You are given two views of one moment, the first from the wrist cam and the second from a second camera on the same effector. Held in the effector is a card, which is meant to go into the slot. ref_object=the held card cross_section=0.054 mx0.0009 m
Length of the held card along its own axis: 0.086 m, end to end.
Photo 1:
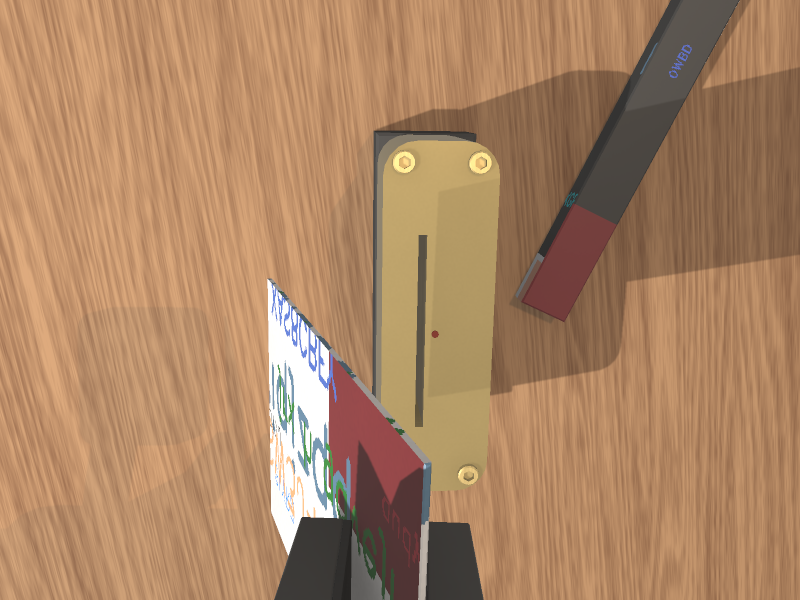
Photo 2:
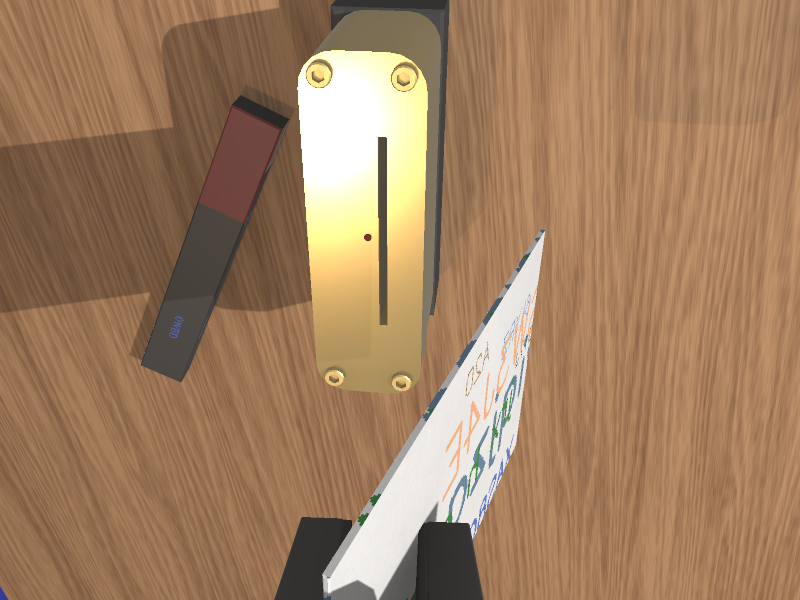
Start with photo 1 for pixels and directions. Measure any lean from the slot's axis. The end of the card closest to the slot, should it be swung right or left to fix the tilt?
It should be swung right.
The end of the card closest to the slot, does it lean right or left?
It leans left.
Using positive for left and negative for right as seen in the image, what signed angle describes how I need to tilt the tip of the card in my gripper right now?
-17°
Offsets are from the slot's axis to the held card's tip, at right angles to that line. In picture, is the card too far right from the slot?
No
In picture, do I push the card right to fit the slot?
Yes
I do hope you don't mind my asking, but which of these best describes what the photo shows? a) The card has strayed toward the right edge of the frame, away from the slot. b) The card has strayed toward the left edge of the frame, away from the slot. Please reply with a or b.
b
